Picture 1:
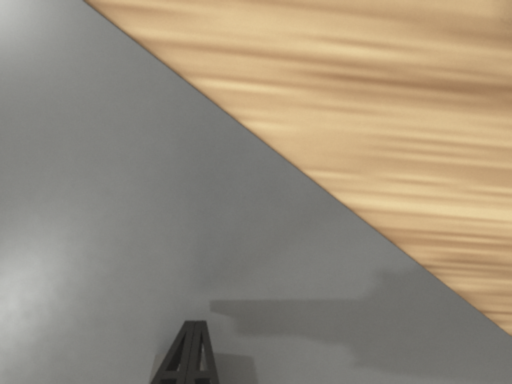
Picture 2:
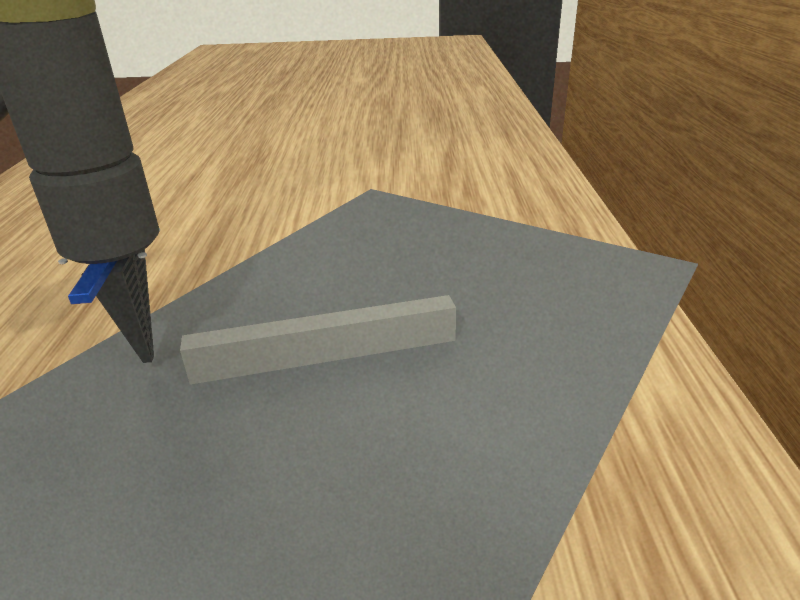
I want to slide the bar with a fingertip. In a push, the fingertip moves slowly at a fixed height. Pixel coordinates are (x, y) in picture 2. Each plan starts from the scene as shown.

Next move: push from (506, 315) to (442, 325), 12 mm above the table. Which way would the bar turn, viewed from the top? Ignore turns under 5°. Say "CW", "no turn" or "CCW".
no turn

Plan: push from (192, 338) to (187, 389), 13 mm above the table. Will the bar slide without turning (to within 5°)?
No.

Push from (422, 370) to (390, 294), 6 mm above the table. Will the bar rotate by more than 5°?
Yes

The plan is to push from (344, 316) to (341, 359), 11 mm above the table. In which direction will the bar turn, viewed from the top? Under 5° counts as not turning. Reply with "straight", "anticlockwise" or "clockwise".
clockwise

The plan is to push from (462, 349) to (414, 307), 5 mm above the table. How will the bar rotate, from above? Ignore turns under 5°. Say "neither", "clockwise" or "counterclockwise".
counterclockwise

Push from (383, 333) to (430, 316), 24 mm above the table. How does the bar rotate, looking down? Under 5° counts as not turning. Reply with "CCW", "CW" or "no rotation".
no rotation
